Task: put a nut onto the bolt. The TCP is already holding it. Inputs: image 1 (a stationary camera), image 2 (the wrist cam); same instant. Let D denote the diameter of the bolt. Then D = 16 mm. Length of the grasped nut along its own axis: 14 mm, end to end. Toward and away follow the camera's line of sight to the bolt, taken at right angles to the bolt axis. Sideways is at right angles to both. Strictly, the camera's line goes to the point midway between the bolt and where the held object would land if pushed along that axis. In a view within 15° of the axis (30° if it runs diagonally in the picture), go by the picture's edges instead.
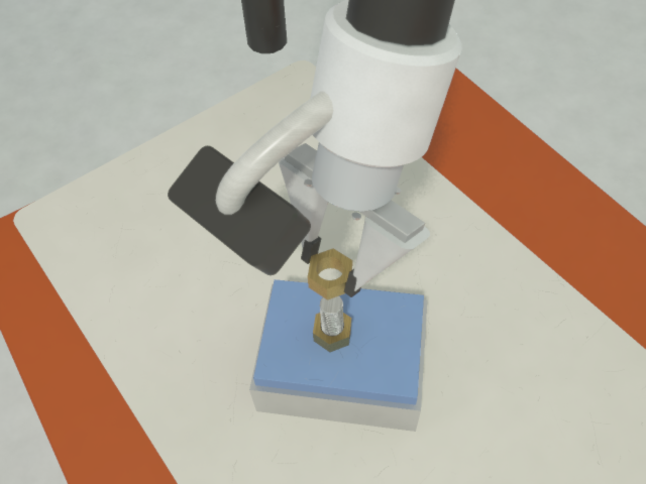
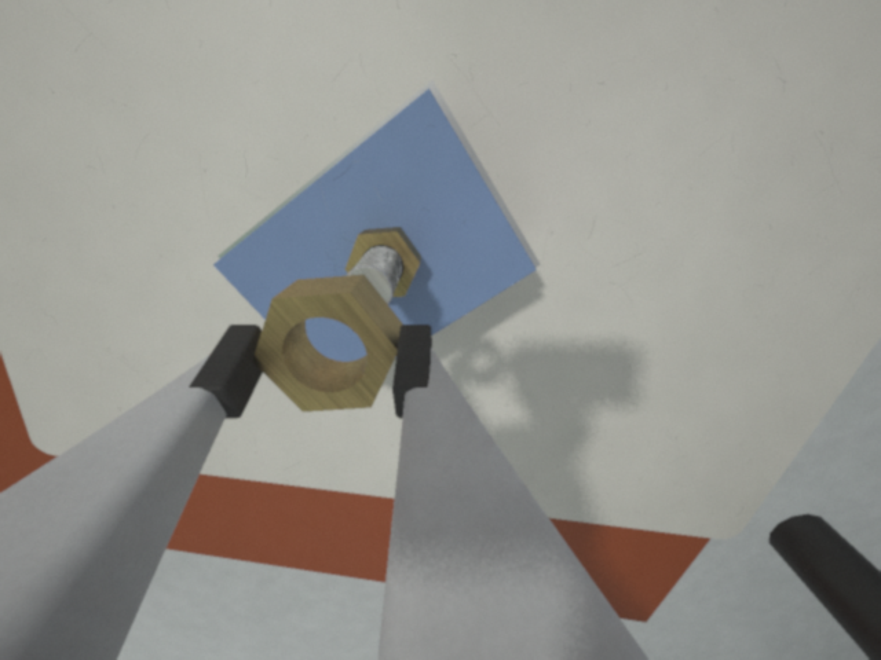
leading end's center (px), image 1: [330, 279]
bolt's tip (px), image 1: [331, 303]
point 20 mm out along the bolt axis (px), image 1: [330, 288]
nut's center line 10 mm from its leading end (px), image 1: [330, 271]
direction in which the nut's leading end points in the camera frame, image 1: [0.03, 0.56, 0.83]
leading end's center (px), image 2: [341, 329]
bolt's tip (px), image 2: [367, 290]
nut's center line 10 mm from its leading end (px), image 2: [329, 348]
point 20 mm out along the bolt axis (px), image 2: [353, 313]
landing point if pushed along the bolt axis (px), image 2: [366, 290]
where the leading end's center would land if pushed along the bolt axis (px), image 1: [331, 303]
